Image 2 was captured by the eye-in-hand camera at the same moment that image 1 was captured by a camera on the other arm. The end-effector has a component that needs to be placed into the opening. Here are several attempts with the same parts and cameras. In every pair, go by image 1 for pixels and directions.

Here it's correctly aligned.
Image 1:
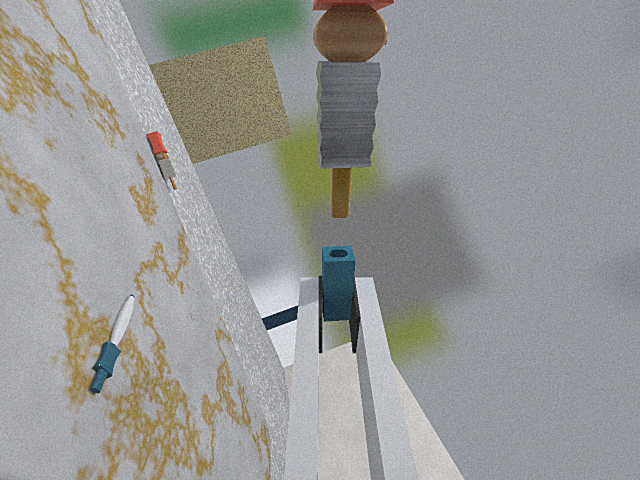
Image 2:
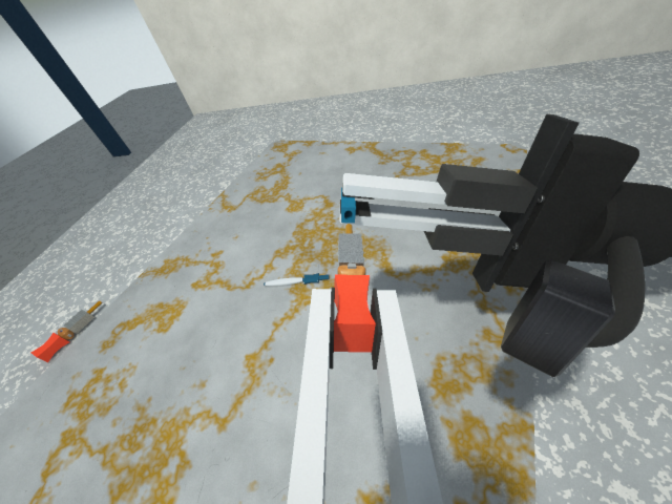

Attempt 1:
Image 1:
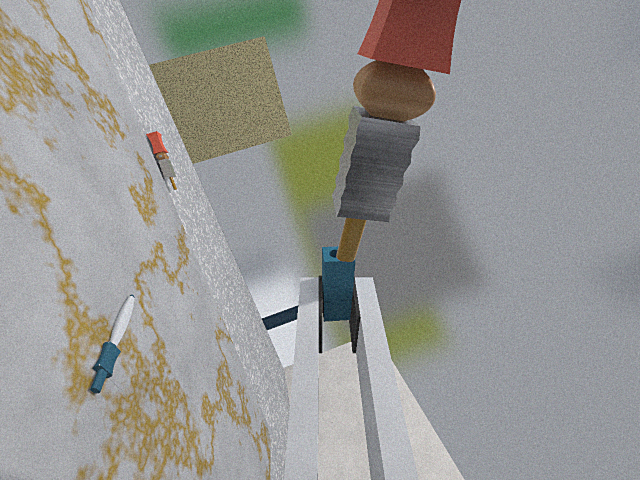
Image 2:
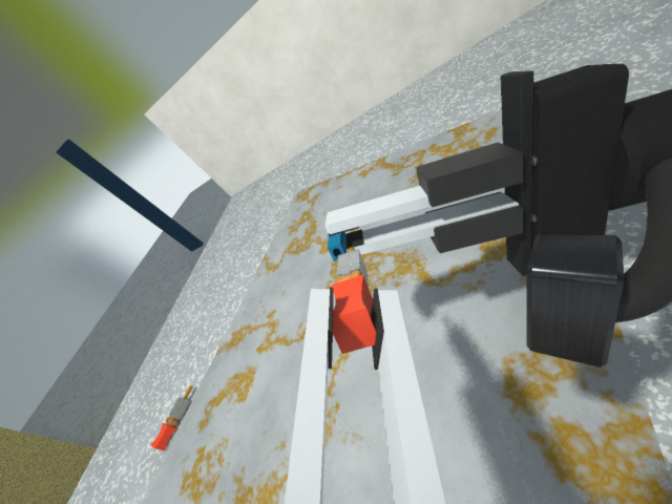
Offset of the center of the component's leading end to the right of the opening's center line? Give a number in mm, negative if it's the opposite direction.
2.2
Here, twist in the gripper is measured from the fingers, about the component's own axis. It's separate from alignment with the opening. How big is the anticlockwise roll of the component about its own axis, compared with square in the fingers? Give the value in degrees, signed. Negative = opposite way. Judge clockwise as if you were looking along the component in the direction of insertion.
22.2
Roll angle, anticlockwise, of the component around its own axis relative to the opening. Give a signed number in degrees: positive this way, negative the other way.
-1.0
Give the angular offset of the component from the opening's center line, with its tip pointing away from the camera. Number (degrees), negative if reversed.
0.7
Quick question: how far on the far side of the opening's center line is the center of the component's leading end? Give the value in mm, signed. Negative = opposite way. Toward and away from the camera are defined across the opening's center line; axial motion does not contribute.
-9.5
